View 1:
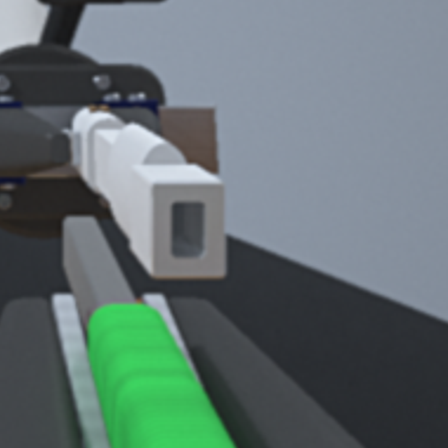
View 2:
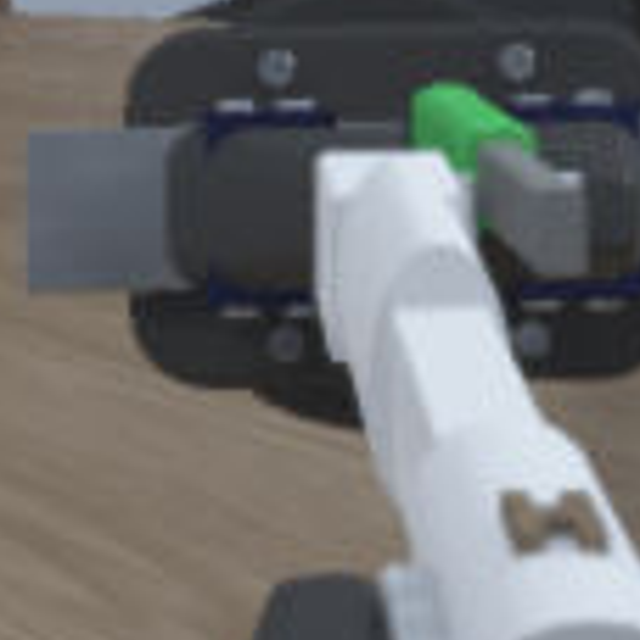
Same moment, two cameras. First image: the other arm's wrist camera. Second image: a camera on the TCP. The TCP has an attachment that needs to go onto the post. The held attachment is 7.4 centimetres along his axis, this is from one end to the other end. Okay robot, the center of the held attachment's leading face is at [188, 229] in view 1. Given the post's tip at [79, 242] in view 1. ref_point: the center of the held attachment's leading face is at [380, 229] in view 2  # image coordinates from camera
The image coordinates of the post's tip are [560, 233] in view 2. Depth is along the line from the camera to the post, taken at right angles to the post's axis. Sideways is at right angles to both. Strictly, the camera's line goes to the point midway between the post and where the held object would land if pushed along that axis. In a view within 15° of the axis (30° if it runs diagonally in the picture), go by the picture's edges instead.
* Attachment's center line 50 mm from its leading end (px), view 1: [113, 161]
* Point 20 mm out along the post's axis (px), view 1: [58, 191]
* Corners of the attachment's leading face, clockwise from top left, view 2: [317, 152], [443, 150], [442, 304], [317, 306]
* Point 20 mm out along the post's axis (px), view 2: [624, 289]
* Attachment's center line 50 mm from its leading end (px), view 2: [485, 519]
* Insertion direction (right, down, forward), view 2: [0.00, -0.04, 1.00]
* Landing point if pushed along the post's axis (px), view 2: [377, 224]
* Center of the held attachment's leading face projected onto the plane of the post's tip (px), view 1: [192, 235]
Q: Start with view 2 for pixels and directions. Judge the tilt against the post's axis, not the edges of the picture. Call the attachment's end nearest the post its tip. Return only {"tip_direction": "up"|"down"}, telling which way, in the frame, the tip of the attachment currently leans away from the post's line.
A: {"tip_direction": "up"}
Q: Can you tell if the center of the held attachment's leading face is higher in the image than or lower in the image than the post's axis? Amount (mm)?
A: Higher, 0.7 mm
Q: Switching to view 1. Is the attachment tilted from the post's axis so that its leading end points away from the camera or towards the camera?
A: Towards
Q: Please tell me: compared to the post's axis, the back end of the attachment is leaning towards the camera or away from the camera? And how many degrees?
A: Away, 7 degrees
